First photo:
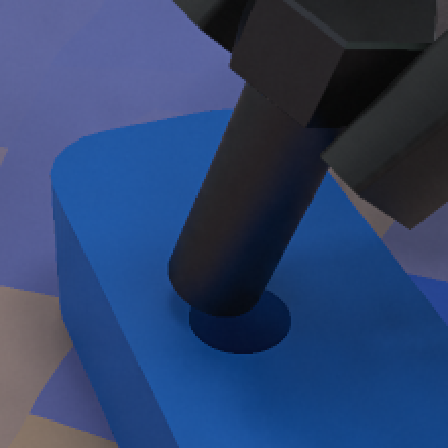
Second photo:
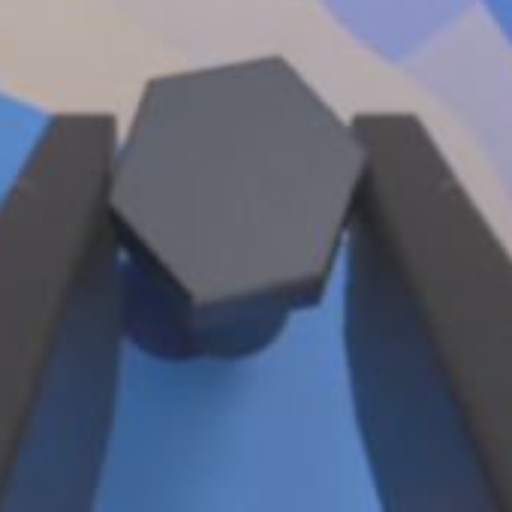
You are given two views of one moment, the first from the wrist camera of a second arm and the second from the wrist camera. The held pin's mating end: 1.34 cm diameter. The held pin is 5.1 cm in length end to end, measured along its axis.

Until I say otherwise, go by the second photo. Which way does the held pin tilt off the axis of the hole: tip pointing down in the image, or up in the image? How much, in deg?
Up, 8 degrees
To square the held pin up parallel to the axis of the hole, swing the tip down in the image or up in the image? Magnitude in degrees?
Down, 8 degrees
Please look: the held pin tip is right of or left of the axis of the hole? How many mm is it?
Right, 6 mm
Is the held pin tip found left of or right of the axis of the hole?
Right
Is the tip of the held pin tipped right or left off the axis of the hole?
Right
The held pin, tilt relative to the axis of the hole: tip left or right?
Right
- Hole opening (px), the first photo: (240,318)
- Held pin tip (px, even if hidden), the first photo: (212,282)
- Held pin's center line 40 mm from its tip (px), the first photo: (319,61)
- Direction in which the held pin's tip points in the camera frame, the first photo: [-0.31, 0.64, 0.71]
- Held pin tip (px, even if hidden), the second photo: (230,301)
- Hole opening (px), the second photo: (172,301)
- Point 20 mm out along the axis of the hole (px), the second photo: (223,237)
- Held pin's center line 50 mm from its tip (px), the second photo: (236,178)
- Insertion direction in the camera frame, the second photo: [-0.28, 0.33, 0.90]
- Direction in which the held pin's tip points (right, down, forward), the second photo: [0.00, 0.22, 0.98]
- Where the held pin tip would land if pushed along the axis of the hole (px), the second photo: (224,307)
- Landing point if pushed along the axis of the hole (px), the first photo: (212,294)
